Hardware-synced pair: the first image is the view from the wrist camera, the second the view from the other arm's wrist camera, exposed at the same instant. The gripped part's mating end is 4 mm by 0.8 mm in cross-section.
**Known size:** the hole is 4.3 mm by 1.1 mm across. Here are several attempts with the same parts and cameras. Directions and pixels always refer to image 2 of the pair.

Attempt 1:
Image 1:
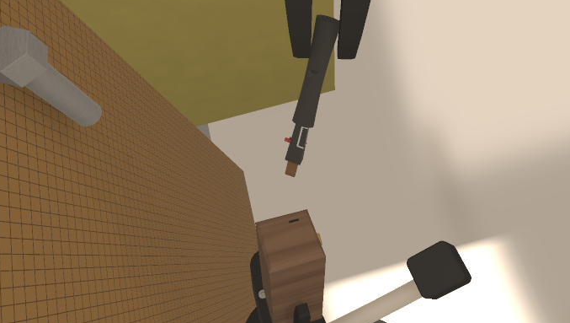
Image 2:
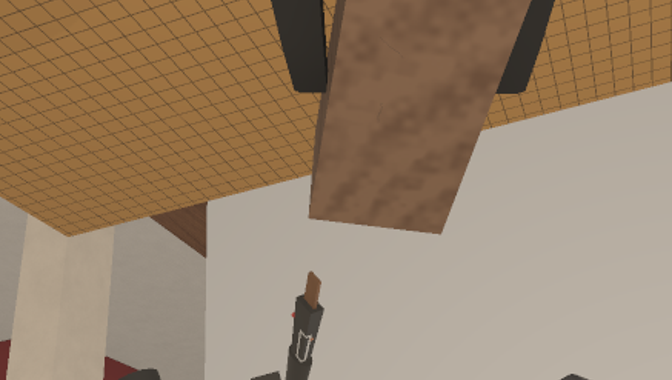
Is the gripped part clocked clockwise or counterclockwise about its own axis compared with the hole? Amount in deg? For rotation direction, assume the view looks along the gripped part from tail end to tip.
34.7 degrees clockwise
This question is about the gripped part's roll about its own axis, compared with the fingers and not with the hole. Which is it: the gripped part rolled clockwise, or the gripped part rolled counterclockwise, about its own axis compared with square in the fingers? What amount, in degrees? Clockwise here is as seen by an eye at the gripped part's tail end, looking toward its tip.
15.8 degrees clockwise
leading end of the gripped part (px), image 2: (314, 276)

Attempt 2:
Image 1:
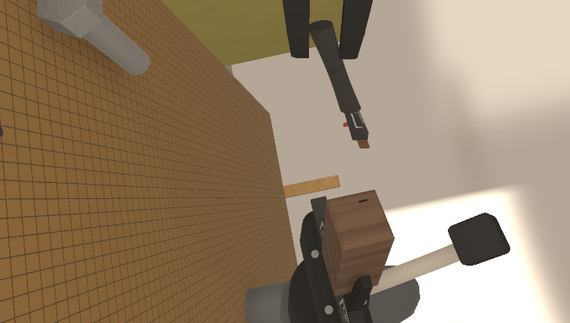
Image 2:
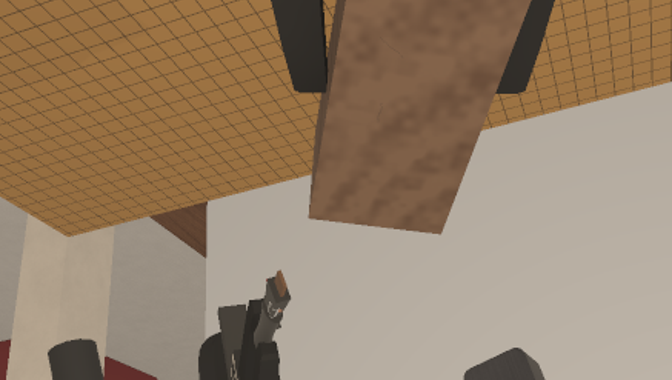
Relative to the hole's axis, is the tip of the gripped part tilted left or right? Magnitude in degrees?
3.6 degrees right
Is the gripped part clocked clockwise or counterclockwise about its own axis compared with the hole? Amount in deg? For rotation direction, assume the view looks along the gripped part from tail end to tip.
26.3 degrees clockwise
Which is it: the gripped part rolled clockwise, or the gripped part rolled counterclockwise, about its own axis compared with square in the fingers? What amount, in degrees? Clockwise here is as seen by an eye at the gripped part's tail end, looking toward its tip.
11.0 degrees clockwise
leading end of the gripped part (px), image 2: (282, 278)

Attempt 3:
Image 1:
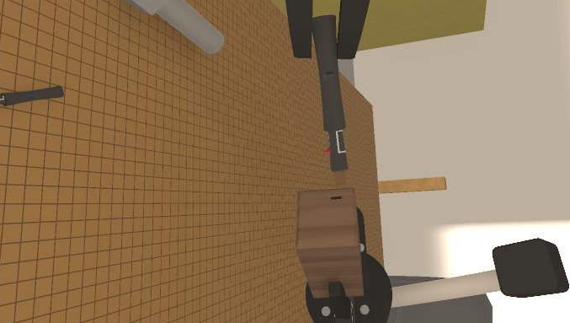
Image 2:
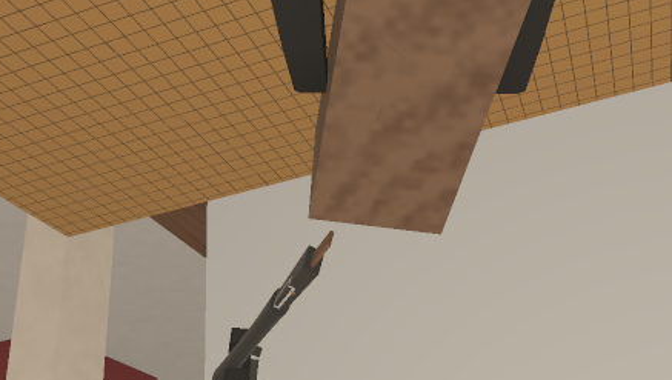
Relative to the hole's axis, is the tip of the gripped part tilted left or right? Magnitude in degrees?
18.0 degrees right
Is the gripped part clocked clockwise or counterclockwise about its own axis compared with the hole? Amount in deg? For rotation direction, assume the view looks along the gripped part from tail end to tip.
9.8 degrees counterclockwise
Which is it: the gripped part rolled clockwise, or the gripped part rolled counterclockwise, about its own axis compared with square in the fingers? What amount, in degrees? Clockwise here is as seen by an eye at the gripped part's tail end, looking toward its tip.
7.0 degrees counterclockwise
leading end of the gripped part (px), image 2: (330, 237)

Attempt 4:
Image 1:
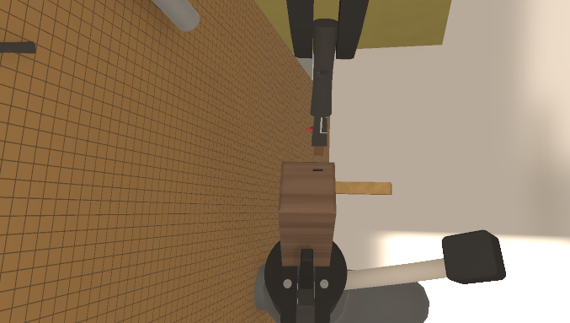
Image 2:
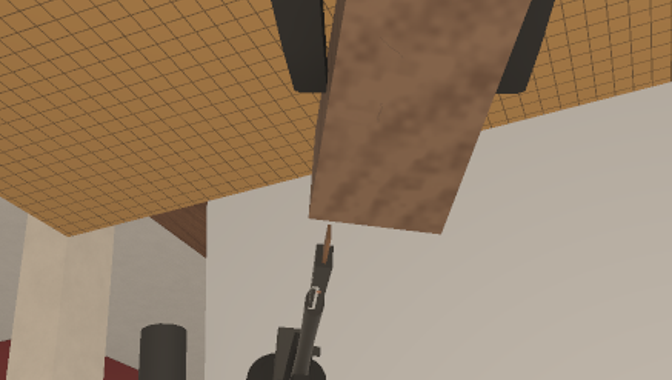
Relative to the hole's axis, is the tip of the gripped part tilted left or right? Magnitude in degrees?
0.0 degrees
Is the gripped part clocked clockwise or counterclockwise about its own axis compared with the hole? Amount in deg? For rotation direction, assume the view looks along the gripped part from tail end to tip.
0.0 degrees
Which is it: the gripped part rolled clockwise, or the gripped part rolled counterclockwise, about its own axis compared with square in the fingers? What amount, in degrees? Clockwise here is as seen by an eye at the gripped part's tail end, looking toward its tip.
0.0 degrees
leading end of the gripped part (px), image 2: (329, 231)

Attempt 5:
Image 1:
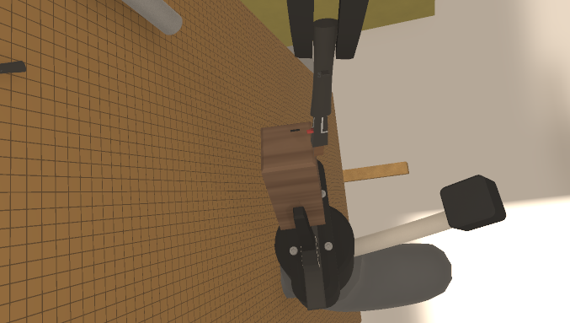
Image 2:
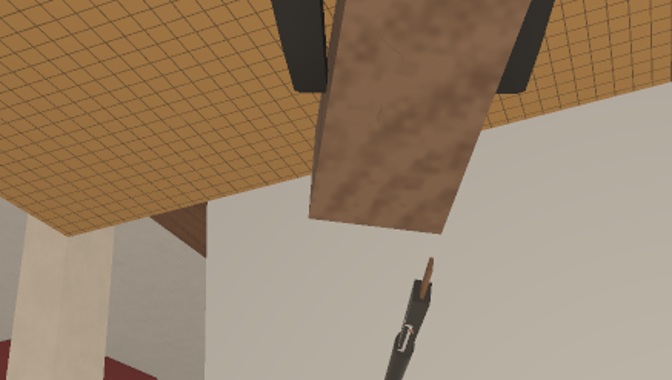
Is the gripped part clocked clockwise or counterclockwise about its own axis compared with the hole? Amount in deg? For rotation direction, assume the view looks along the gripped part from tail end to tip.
8.2 degrees counterclockwise
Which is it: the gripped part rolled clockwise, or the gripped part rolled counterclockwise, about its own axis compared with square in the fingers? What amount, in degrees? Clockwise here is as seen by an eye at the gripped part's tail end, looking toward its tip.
13.8 degrees counterclockwise
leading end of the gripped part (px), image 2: (431, 264)

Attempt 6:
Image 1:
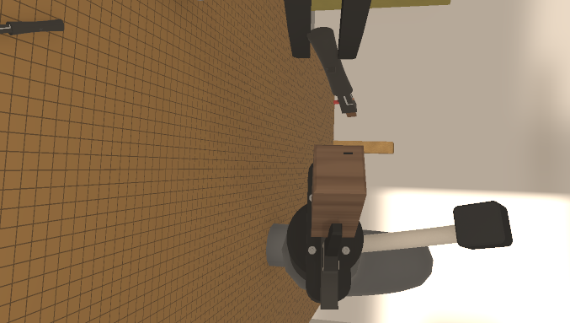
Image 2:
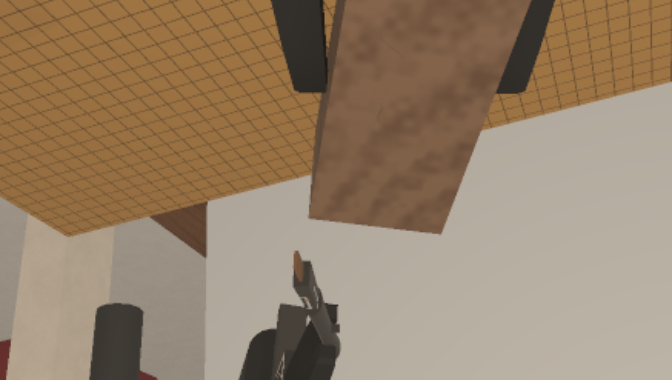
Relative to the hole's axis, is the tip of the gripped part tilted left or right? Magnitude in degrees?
12.6 degrees left
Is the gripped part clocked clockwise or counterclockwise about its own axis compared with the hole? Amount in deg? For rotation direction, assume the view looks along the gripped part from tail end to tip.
0.0 degrees
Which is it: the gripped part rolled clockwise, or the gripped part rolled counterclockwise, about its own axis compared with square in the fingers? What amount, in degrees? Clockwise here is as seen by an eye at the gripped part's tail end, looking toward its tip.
1.8 degrees counterclockwise
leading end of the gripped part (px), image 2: (295, 258)
